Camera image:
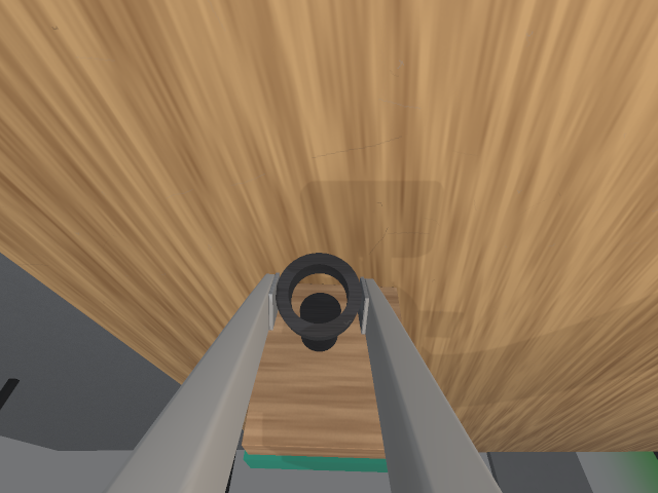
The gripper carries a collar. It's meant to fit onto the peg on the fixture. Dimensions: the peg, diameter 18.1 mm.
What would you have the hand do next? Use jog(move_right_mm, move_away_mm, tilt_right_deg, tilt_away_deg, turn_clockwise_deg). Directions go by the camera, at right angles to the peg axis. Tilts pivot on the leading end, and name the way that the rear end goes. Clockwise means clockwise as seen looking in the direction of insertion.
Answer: jog(0.8, 5.5, 1, 20, 0)
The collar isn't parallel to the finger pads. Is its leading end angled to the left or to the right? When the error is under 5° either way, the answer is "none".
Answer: none
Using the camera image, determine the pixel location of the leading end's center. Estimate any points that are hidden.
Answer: (319, 300)
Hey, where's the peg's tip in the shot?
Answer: (320, 309)
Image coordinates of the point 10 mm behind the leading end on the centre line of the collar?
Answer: (318, 293)
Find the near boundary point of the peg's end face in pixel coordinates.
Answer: (319, 328)
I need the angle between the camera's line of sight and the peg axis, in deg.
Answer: 31°
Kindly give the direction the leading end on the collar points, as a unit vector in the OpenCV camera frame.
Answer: [-0.01, 0.38, 0.93]
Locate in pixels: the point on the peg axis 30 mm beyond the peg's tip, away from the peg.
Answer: (322, 266)
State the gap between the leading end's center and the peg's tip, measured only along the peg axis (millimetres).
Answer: 16 mm
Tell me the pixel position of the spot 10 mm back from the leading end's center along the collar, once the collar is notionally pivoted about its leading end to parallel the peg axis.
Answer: (319, 284)
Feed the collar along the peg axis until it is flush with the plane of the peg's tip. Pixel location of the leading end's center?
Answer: (318, 321)
